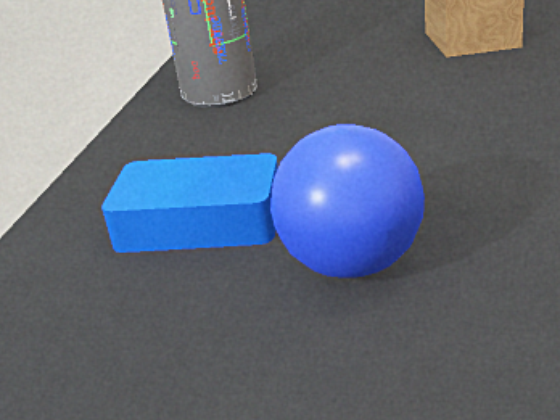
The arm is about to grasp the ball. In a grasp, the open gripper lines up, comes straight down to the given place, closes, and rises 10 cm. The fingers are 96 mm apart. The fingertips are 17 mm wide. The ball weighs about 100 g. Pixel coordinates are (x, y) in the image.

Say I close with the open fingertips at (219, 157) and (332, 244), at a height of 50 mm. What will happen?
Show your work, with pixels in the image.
Way in: clear.
The fingers overlap it by 3 mm from their tips.
They only catch its edge, so the first finger pushes it aside.
Answer: A finger catches its edge, and pushes it aside.
